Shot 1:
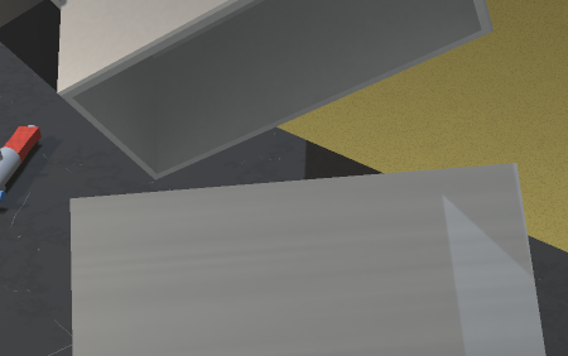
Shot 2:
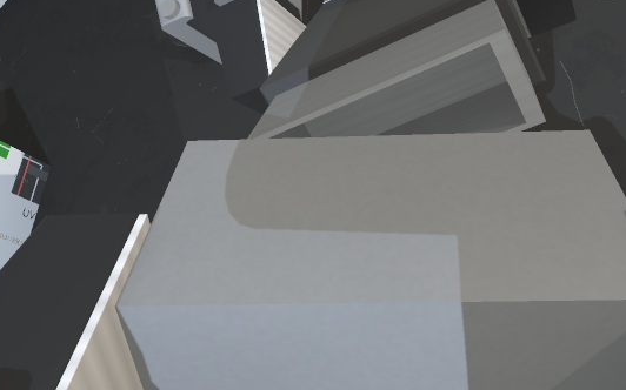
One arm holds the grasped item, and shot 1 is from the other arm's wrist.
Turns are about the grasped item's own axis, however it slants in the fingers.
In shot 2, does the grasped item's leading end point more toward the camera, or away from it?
Away

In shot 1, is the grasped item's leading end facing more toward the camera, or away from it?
Toward
